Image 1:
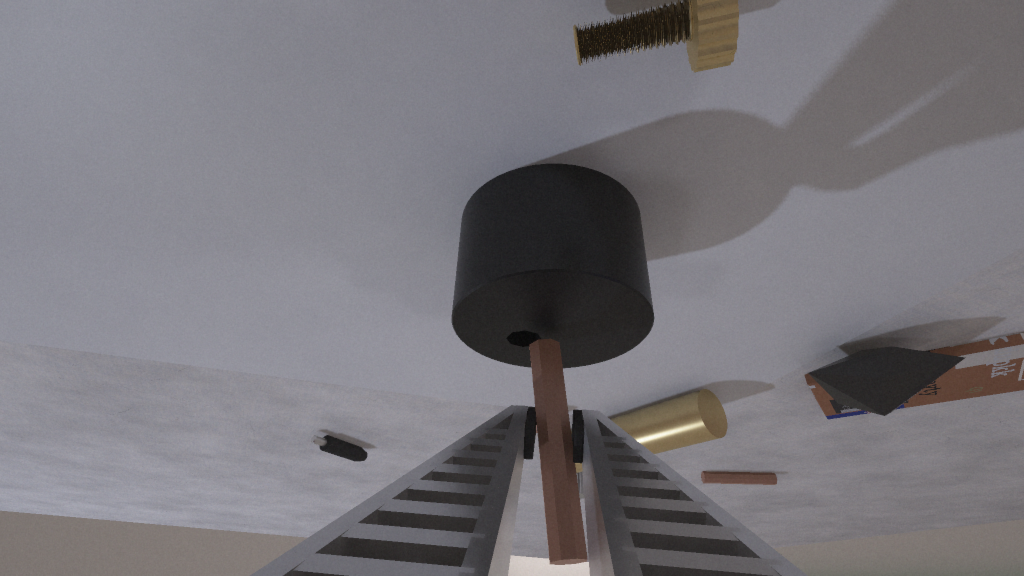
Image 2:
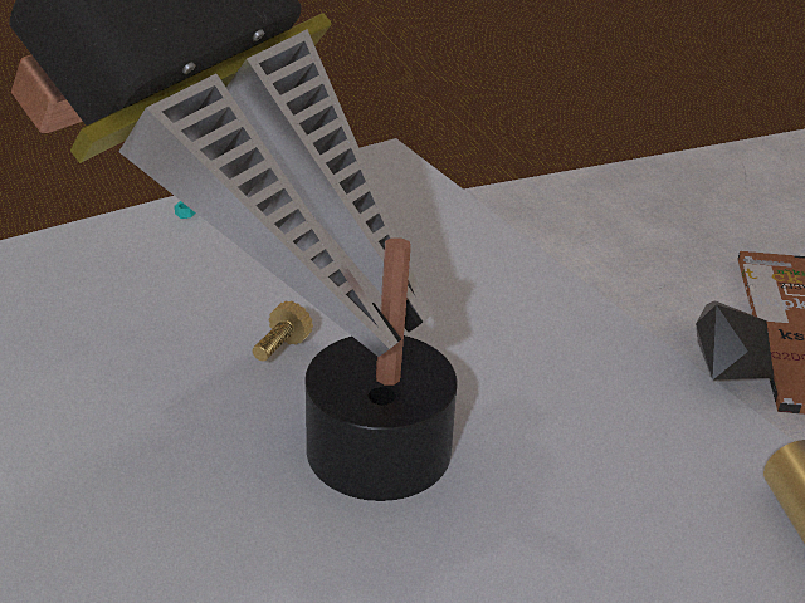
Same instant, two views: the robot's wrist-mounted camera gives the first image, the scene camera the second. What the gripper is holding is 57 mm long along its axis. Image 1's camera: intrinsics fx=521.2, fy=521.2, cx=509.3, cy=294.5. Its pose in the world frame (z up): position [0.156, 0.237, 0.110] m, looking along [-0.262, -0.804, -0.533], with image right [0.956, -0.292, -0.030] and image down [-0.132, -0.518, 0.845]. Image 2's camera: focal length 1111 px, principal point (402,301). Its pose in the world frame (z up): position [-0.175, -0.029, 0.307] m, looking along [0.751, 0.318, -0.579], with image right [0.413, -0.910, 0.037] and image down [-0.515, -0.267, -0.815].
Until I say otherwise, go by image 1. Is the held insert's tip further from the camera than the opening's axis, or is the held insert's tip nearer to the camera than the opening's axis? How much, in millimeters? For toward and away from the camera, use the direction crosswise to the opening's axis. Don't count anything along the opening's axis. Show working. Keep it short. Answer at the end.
Image 1: tip at (544,346), opening at (523,338)
Image 2: tip at (388,378), opening at (381,395)
Let g be the gap along the axis, d the offset away from image 1's camera, and s the offset to the right in image 1
s ≈ 6.1 mm
In image 1 it looks 2.1 mm out along the axis: 0.89 g + 0.46 d - 0.01 s = 2.1
In image 2 it looks 6.7 mm out along the axis: 0.76 g - 0.41 d + 0.5 s = 6.7
Solving: g = 3.6 mm, d = -2.2 mm
=> Nearer, 2.2 mm
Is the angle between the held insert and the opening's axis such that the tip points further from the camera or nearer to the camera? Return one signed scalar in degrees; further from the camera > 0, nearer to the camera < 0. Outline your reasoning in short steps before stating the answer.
Tip at (544,346)
50 mm back along its center line: (564,528)
If it were straight, that would be at (545,530)
The difference has a component of 1.1 px nearer to the camera
At about 0.65 px/mm, that's 1.1 / 0.65 = 1.7 mm
Its rear end leans asin(1.7 / 50) = 2° that way, so its tip points further from the camera
=> +2
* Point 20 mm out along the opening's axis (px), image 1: (522,401)
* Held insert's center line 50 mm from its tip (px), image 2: (396,261)
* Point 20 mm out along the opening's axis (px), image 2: (383,354)
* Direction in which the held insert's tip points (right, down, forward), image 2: [-0.07, 0.86, 0.50]
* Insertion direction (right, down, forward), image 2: [-0.04, 0.81, 0.58]
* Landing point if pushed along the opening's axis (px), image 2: (387,385)
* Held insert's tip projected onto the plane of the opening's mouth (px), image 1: (544,335)
